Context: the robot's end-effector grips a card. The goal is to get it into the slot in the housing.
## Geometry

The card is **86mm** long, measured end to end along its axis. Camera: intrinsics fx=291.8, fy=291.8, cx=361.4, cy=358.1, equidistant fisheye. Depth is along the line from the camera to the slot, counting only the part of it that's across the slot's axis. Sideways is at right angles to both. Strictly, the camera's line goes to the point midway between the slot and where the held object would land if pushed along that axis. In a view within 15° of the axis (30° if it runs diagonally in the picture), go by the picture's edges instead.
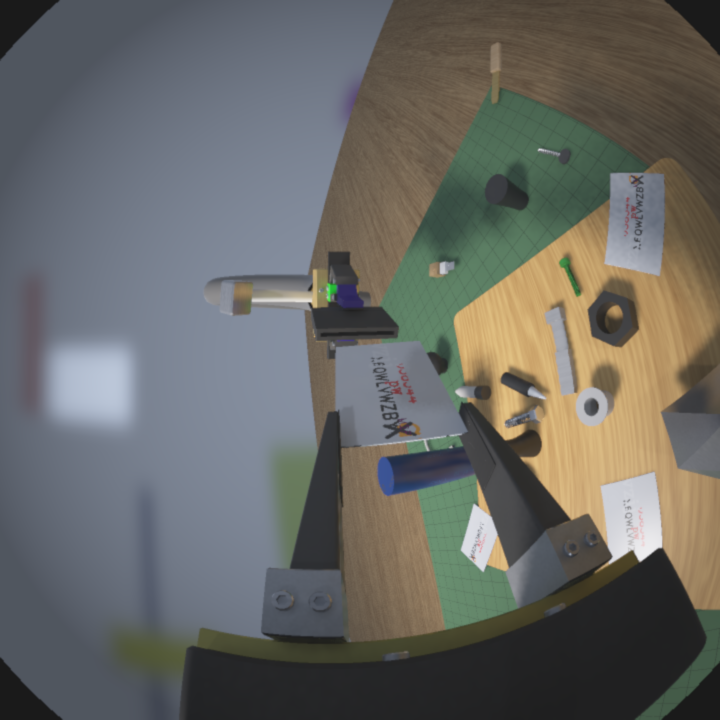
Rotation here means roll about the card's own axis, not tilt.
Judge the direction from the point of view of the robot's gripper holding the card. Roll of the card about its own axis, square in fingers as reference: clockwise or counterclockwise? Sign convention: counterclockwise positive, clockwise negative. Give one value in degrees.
+3
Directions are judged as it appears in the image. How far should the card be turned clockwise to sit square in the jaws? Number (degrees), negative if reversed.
+3
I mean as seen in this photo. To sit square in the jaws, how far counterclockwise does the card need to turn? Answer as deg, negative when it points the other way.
-3
